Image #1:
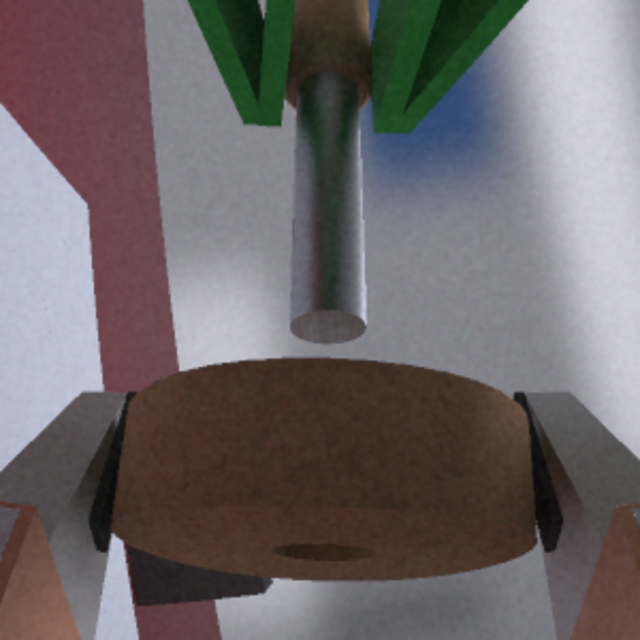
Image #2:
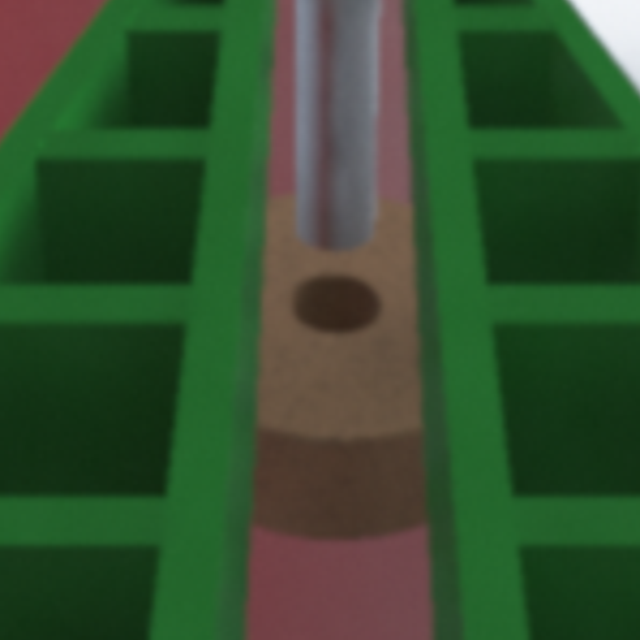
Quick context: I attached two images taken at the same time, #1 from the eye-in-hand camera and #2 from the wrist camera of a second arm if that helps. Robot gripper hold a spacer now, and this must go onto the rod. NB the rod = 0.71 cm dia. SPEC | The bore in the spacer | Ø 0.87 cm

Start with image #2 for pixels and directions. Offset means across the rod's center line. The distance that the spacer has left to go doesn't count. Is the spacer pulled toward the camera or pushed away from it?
pushed
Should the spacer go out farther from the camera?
No
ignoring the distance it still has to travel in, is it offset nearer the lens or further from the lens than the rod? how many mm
further from the lens, 2.2 mm
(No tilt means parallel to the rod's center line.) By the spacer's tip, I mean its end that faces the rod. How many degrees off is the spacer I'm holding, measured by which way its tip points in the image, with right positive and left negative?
2°
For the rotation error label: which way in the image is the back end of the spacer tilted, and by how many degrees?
Left, 2°
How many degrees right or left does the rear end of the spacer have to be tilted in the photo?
2° right.
